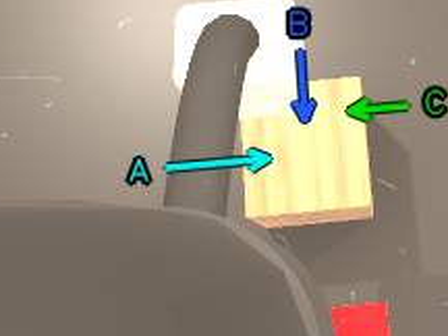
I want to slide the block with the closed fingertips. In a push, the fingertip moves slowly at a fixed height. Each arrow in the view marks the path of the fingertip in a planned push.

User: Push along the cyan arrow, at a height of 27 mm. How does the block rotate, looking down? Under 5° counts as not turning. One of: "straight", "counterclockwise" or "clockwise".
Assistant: straight
